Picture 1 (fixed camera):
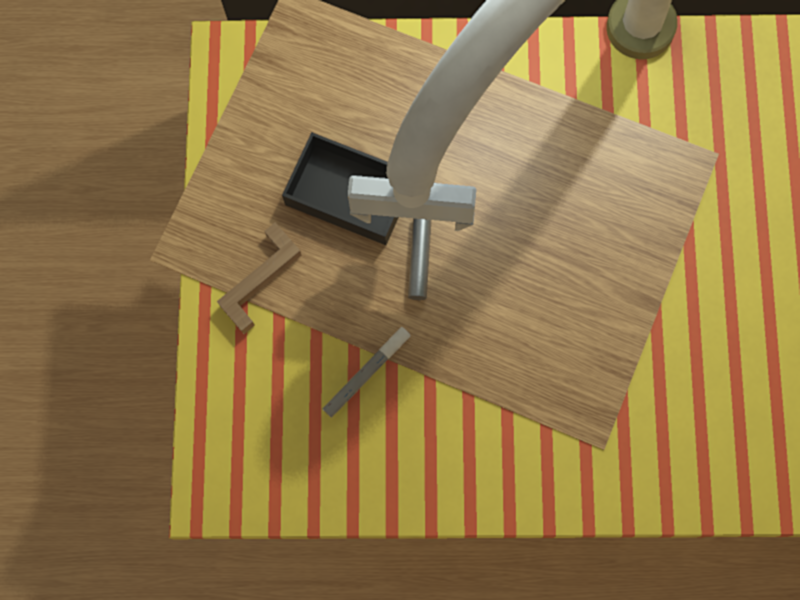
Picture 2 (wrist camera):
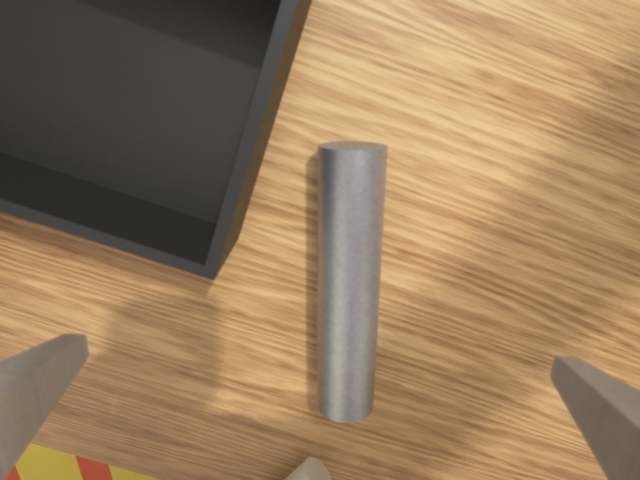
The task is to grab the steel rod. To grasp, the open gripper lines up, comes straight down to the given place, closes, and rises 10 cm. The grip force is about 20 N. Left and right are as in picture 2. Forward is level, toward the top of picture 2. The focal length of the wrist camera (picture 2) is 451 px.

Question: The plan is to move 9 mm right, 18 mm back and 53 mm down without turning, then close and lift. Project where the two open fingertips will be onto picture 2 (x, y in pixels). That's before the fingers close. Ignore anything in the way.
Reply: [200, 305] and [497, 318]

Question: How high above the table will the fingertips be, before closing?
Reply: 31 mm

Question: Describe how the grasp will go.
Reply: The fingers miss it, and close on air.

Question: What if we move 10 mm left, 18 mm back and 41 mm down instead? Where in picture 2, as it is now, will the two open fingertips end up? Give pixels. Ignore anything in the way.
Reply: [132, 321] and [450, 336]
